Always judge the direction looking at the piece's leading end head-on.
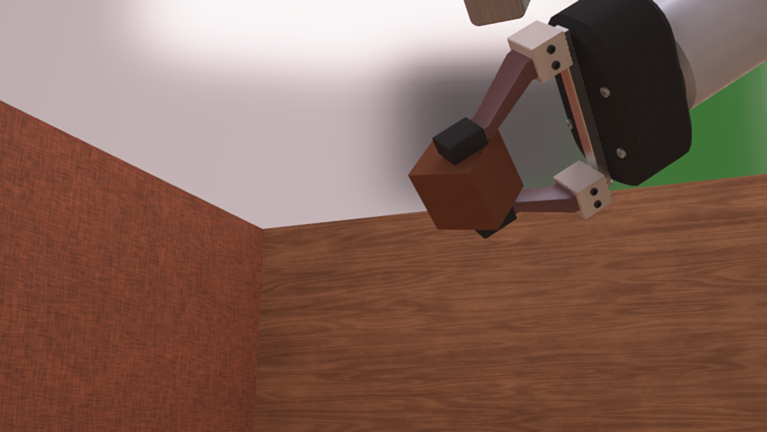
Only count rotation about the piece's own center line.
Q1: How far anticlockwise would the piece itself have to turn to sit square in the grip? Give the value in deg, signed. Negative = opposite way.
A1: -5
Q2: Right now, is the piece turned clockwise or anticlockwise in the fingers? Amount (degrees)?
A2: anticlockwise, 5 degrees
